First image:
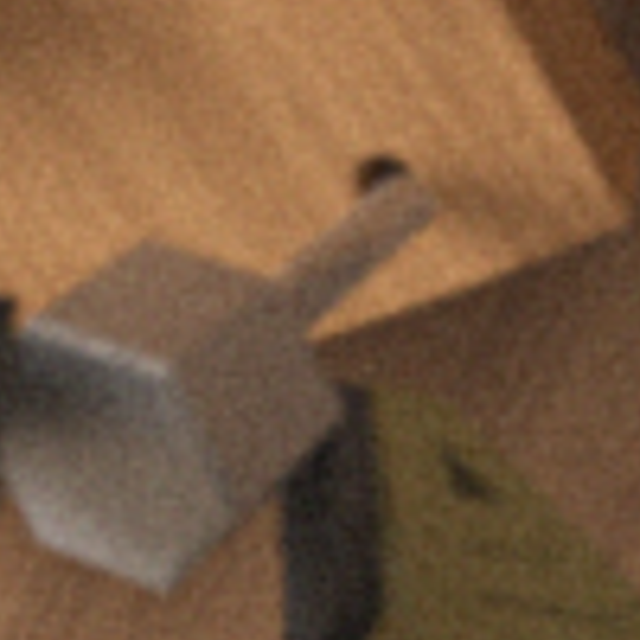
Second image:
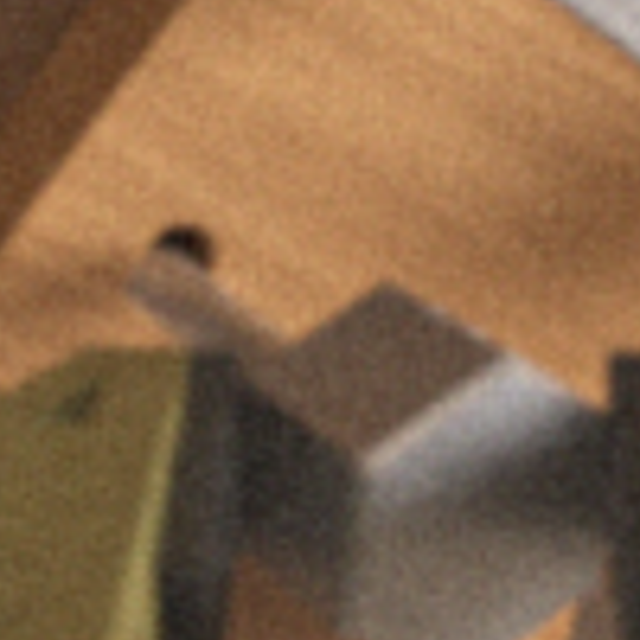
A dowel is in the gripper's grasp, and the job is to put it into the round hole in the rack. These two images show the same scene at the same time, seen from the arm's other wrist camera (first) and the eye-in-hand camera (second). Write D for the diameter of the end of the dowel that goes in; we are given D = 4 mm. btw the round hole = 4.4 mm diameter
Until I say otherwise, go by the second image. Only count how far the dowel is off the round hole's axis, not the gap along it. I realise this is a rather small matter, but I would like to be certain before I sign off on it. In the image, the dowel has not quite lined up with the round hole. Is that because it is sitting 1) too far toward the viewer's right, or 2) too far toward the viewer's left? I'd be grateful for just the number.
2
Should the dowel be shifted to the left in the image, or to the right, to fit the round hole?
It should be shifted to the right.
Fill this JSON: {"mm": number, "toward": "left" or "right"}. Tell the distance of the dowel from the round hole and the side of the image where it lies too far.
{"mm": 1.9, "toward": "left"}
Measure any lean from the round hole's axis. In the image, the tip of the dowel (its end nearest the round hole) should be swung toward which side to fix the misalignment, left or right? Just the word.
right
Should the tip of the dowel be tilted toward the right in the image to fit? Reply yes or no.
yes
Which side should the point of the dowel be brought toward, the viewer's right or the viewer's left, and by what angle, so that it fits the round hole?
The viewer's right, 17°
